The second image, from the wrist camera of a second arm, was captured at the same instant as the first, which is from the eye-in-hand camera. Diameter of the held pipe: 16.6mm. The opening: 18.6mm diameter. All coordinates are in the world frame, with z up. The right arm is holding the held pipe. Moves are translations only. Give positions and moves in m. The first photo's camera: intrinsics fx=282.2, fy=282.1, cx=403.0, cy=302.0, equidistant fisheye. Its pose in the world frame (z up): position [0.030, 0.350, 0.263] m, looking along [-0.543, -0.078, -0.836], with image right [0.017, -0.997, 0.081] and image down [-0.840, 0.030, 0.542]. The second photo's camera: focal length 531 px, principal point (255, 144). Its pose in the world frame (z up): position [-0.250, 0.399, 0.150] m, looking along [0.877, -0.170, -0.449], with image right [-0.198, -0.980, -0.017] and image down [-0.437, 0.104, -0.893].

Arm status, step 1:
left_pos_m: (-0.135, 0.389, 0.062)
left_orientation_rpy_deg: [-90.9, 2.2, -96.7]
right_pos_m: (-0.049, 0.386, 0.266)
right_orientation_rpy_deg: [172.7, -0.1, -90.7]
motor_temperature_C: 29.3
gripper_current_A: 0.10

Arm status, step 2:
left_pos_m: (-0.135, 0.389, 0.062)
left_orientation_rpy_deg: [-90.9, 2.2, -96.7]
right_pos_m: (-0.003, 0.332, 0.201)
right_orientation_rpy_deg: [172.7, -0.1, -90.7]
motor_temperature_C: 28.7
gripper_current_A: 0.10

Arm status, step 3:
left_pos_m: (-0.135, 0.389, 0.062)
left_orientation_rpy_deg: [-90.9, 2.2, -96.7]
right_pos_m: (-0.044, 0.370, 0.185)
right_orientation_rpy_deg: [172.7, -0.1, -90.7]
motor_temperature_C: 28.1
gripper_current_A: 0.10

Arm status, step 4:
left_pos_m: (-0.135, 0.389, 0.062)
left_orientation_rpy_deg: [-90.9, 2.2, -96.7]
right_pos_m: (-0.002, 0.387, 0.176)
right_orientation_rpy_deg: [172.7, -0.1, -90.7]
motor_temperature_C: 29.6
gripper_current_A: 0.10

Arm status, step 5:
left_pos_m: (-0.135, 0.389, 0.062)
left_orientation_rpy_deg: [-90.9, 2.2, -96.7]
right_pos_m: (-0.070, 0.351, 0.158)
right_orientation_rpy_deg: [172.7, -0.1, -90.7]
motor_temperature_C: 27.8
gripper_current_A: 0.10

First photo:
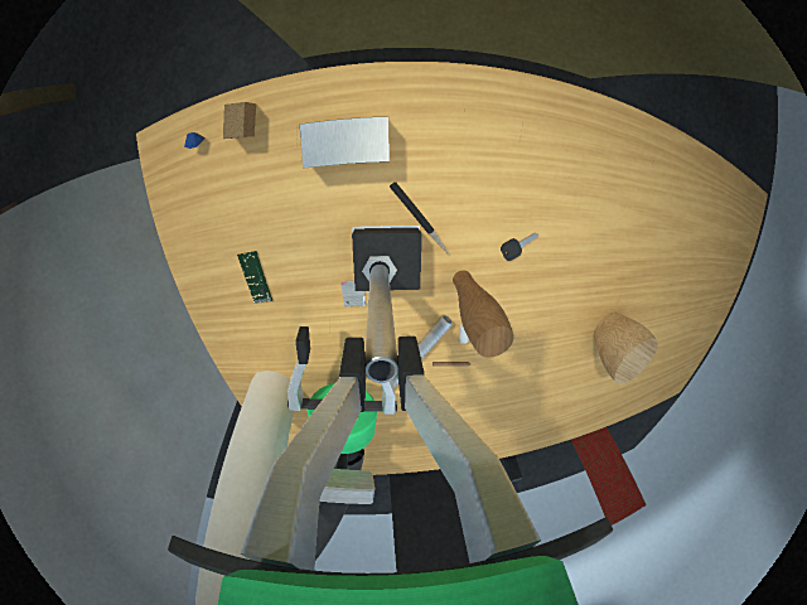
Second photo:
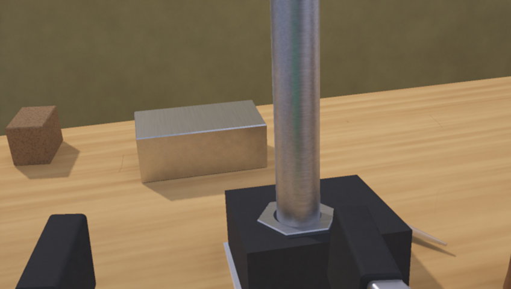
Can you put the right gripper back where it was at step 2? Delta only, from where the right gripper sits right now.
(0.067, -0.019, 0.043)
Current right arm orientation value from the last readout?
[172.7, -0.1, -90.7]
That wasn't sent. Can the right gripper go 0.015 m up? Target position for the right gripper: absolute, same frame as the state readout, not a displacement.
(-0.070, 0.351, 0.173)
